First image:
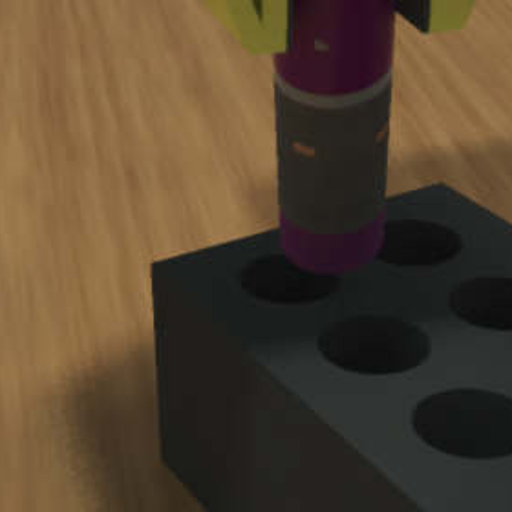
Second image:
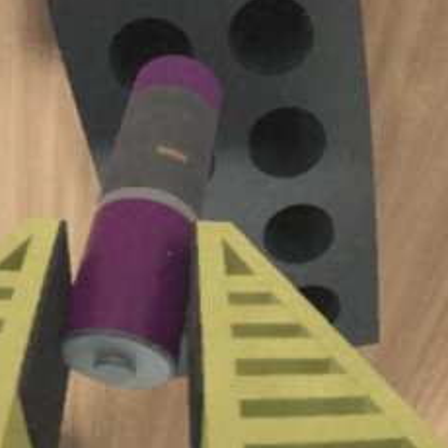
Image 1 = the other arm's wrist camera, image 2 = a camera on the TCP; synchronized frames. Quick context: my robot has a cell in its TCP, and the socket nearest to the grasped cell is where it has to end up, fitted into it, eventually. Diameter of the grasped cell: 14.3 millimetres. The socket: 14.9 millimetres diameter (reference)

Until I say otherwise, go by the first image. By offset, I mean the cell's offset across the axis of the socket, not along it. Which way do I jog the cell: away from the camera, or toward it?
away
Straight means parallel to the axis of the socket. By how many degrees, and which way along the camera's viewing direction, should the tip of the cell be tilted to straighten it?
19° toward the camera
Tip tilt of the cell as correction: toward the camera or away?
As correction, the tip should be tilted 19° toward the camera.
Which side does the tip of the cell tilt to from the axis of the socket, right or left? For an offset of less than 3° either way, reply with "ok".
ok
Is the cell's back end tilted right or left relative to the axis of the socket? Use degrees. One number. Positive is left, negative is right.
2
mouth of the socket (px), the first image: [290, 277]
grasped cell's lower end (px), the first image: [331, 237]
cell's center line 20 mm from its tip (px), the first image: [332, 125]
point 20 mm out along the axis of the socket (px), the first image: [293, 144]
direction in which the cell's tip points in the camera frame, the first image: [0.09, 0.54, 0.84]
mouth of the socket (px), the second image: [150, 58]
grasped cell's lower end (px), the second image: [178, 89]
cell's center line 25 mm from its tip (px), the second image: [151, 201]
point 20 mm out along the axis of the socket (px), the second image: [145, 102]
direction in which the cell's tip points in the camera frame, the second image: [0.11, -0.78, 0.62]
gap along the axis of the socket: 7.0 mm
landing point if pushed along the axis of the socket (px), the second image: [178, 75]
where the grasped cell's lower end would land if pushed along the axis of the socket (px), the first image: [329, 282]
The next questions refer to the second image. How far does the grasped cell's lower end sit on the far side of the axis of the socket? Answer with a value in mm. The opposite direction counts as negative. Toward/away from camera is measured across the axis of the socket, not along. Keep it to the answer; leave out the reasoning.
2.7
